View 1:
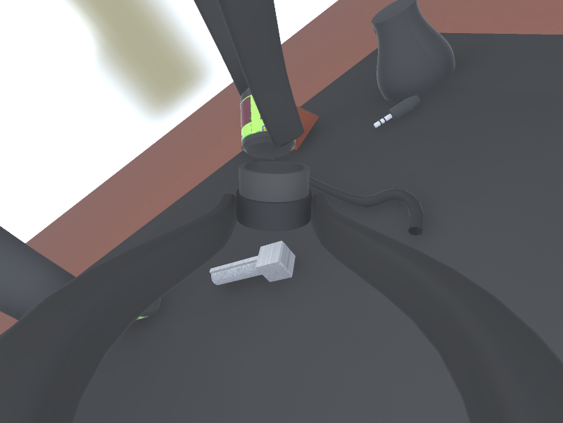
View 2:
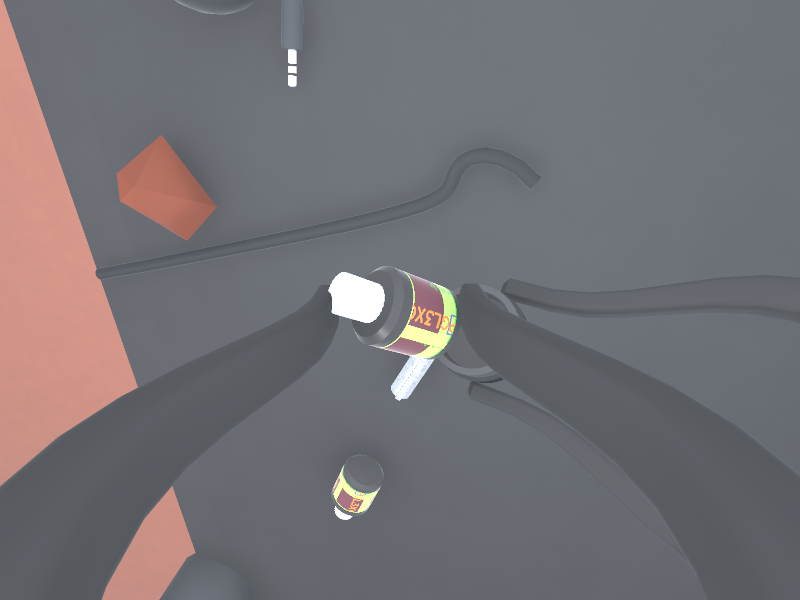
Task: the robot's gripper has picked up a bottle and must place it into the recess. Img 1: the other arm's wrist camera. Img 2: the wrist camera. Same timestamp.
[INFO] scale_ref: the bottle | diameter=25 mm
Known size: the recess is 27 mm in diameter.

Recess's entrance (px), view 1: [274, 166]
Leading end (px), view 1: [269, 150]
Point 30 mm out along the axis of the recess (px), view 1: [275, 94]
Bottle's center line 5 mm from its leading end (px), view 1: [268, 140]
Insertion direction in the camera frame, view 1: [-0.02, 0.95, 0.32]
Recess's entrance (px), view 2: [472, 328]
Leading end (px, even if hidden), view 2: [437, 324]
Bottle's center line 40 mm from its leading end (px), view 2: [339, 293]
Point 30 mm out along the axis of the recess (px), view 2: [450, 312]
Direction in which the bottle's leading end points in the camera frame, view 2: [0.75, 0.26, 0.61]
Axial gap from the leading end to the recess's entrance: 5 mm
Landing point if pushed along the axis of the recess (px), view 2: [441, 326]
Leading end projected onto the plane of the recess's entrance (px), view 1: [268, 162]
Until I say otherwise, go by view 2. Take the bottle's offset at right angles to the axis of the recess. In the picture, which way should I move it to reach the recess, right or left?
right
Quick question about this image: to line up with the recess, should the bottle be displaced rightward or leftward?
It should be displaced rightward.
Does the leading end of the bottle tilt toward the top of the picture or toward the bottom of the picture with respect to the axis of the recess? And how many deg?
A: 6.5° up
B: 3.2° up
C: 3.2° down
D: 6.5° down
D
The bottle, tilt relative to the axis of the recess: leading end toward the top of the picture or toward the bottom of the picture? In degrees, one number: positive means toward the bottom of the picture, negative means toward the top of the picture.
+6.5
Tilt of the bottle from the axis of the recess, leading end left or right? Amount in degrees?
Right, 28.8°
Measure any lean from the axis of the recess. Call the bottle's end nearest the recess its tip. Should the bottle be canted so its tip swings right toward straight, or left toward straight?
Left
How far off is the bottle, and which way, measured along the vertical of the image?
1 mm toward the top
